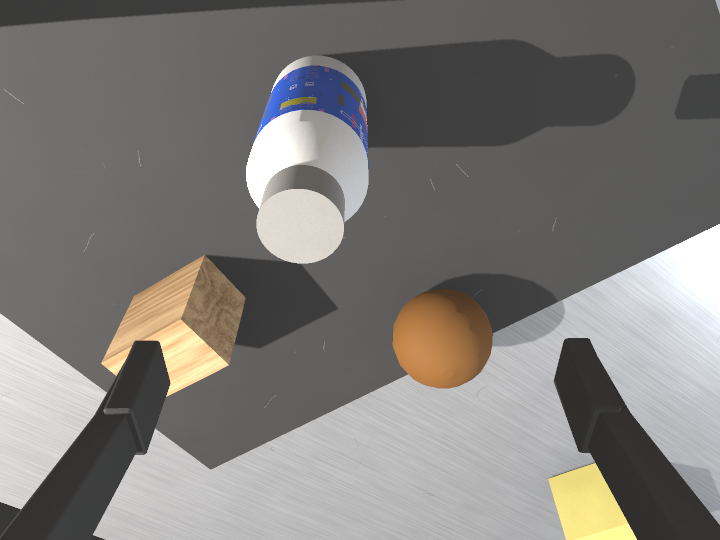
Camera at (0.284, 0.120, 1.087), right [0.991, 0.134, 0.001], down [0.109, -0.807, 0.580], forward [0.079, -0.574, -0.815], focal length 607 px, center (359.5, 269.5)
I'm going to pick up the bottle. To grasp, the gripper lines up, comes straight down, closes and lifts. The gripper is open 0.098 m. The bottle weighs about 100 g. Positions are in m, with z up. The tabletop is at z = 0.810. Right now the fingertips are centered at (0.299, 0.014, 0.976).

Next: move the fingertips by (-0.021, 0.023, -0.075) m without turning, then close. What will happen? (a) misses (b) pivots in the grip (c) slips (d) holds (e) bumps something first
c

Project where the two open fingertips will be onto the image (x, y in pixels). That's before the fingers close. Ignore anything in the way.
(156, 144) and (456, 142)

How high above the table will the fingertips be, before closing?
0.091 m

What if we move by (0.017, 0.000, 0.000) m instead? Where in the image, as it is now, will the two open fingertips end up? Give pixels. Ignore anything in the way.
(236, 368) and (624, 367)

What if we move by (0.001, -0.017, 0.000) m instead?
(172, 408) and (540, 407)

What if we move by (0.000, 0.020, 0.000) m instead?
(161, 301) and (585, 299)

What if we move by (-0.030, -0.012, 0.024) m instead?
(6, 462) and (439, 460)

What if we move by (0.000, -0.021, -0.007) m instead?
(176, 397) and (527, 396)

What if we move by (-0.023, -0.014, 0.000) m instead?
(77, 393) and (453, 391)
